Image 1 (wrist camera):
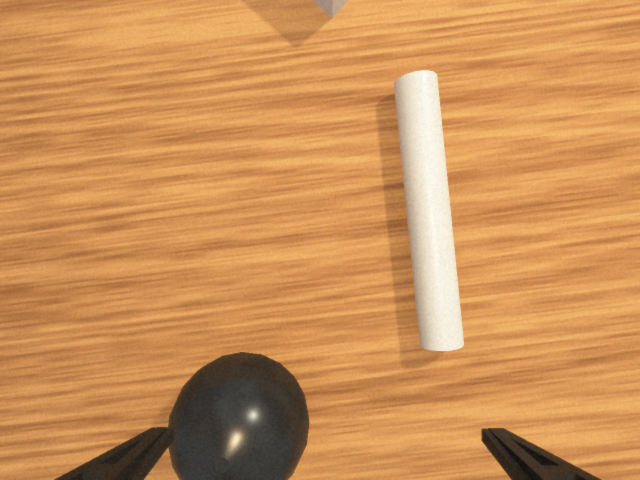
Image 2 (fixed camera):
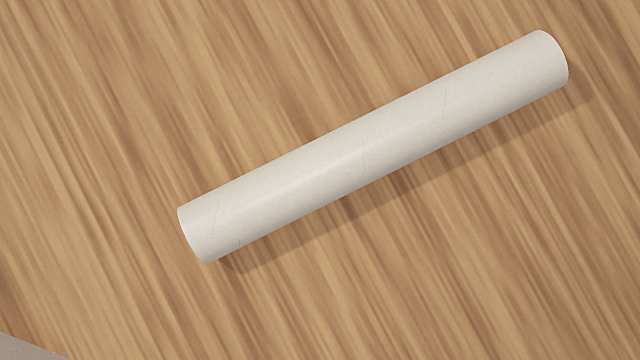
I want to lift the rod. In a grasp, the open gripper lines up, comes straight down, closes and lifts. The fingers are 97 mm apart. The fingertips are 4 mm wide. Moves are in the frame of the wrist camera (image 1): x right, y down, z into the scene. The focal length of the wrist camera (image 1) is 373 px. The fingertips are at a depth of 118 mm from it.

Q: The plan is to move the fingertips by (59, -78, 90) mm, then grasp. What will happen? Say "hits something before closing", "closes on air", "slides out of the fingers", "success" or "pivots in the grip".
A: success
